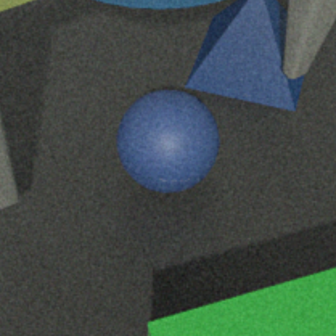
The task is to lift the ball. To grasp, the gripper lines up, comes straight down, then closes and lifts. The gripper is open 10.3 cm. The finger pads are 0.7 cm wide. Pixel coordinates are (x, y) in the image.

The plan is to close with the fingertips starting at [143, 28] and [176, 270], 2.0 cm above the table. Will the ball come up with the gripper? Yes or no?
Yes
